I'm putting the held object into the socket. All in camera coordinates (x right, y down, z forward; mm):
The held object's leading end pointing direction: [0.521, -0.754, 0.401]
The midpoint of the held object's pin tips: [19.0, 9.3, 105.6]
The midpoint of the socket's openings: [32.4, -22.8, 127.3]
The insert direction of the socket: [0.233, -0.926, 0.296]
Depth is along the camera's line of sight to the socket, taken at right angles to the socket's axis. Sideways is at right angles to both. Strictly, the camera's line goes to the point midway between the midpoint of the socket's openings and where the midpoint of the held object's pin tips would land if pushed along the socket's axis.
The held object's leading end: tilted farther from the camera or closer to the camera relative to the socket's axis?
farther
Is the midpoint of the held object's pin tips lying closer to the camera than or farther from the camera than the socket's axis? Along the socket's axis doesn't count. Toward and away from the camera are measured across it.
closer
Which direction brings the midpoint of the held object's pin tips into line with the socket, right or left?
right
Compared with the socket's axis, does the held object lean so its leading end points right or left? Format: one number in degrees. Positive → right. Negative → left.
17
